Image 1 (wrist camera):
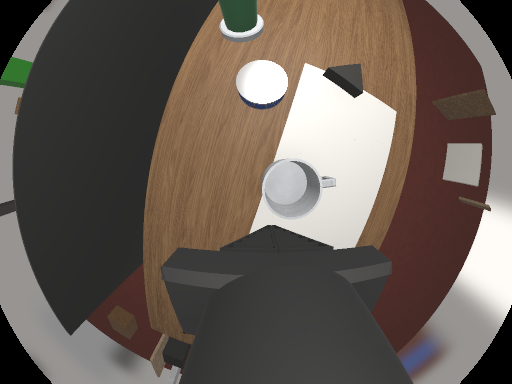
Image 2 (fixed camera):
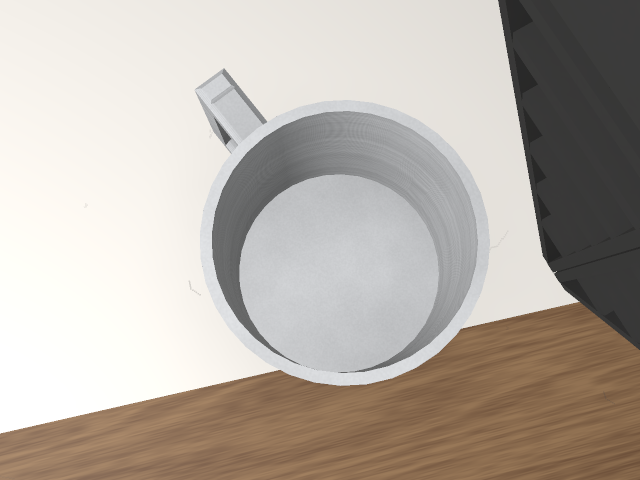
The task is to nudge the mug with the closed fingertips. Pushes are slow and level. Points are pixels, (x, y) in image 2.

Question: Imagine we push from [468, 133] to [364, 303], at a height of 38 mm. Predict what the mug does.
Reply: It slides, and turns clockwise by about 40° (seen from above).
